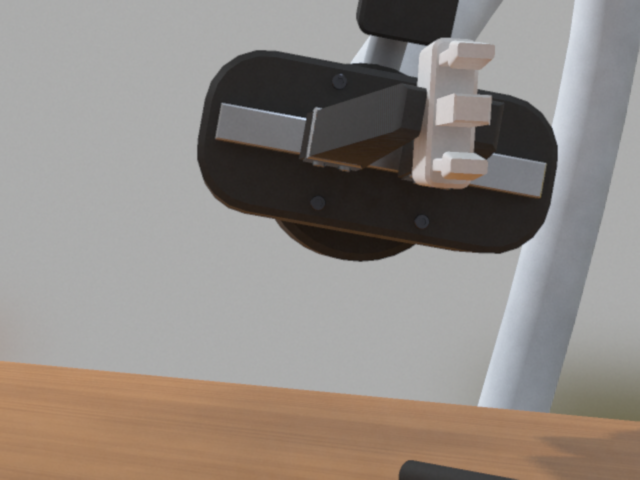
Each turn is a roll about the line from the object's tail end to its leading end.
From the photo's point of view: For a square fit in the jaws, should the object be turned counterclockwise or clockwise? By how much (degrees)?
7° clockwise
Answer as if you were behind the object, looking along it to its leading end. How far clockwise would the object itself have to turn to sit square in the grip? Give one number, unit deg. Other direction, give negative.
-7
